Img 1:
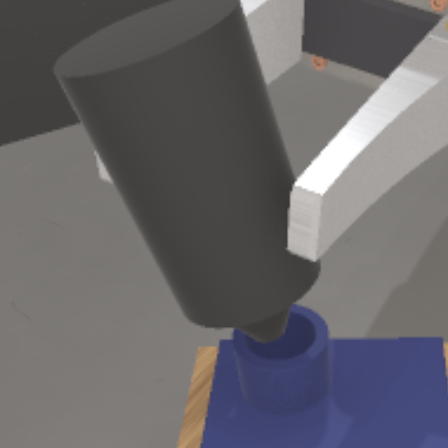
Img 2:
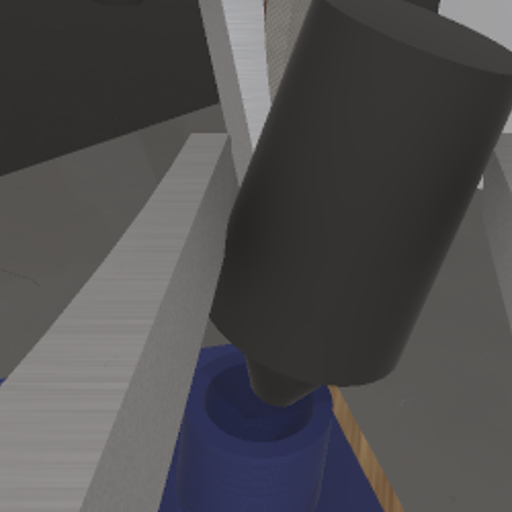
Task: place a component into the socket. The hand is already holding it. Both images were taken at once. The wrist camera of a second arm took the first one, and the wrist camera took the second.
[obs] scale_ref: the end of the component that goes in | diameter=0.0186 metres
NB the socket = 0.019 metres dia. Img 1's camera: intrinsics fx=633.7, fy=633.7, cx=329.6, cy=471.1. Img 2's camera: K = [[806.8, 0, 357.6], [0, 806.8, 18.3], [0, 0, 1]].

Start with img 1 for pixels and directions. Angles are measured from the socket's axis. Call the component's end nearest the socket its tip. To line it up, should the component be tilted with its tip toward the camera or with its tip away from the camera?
Tilt it 5° with its tip away from the camera.

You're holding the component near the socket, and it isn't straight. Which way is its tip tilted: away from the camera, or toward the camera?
toward

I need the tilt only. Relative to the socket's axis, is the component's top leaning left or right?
left

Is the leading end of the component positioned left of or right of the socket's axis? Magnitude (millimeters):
left, 3 mm

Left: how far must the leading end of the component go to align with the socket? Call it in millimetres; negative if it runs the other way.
-3

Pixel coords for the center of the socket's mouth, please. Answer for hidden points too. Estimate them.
(280, 334)

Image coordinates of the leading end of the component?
(269, 331)

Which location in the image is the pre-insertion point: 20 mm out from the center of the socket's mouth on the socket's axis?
(271, 270)

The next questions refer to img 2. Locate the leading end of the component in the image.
(273, 388)

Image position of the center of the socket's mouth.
(259, 399)

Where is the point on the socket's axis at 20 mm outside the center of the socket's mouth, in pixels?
(273, 298)

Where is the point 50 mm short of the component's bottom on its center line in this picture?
(379, 133)

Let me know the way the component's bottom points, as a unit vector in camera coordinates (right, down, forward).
[-0.36, 0.91, 0.20]

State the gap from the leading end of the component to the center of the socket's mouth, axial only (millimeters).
1 mm

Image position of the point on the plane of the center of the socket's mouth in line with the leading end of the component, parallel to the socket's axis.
(272, 395)

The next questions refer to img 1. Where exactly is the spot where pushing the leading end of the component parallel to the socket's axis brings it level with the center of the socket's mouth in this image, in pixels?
(270, 336)
